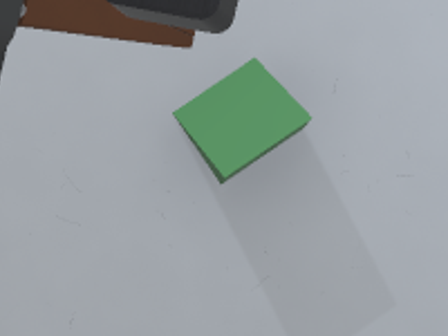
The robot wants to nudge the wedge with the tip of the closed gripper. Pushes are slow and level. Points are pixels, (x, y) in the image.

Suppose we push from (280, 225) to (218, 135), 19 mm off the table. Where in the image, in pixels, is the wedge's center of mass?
(246, 128)

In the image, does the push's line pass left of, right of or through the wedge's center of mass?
Left of it

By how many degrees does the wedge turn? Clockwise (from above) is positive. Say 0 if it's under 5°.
56
